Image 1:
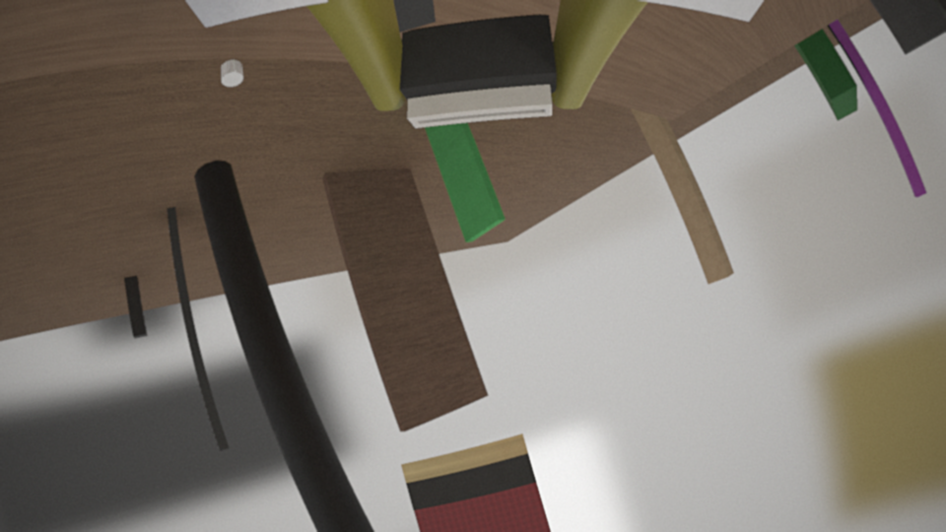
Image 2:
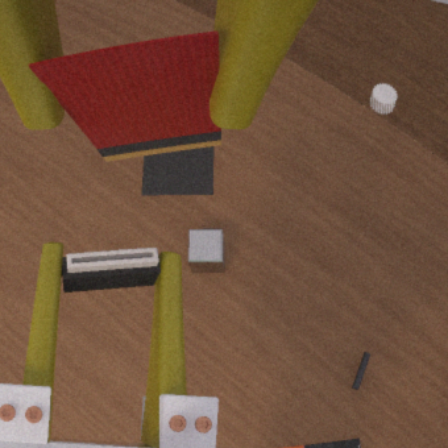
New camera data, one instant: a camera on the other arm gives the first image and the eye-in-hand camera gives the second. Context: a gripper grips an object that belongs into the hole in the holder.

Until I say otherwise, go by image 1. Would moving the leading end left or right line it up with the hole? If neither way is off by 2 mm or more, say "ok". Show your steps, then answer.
Leading end at (460, 450), hole at (479, 116)
Gap along the axis ≈ 66.9 mm
Pushed straight in, it lands at (453, 118)
Its miss has a component of 26.9 px left
Scale that way ≈ 4.85 px/mm
Offset = 26.9 / 4.85 = 5.5 mm
Final answer: Right
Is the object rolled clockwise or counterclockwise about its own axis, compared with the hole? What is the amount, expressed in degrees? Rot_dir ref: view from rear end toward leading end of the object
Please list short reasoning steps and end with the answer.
Across its leading end, its midline runs from (402, 463) to (521, 433)
Matched to the hole, that would run from (402, 463) to (521, 433)
So it's rolled about 0°
Final answer: 0 deg
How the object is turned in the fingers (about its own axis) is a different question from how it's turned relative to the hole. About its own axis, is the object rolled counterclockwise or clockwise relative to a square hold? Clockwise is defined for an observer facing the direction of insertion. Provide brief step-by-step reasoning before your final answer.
Across its leading end, its midline runs from (402, 463) to (521, 433)
Square in the fingers, that would run from (400, 464) to (521, 433)
So it's rolled about 7° counterclockwise
Final answer: Counterclockwise
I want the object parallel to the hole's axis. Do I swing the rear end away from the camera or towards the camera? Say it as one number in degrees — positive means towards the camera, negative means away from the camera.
-17
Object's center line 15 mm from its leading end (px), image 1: (480, 521)
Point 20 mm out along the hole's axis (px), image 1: (482, 210)
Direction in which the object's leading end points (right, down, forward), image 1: [-0.26, -0.90, 0.36]
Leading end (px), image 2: (163, 151)
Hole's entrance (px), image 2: (113, 257)
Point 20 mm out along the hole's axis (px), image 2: (118, 233)
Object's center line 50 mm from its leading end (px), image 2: (126, 57)
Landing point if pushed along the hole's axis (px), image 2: (130, 256)
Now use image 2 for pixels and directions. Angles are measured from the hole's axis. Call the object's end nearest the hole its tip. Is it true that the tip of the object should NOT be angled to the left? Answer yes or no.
no
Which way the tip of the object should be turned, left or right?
It should be turned to the left.
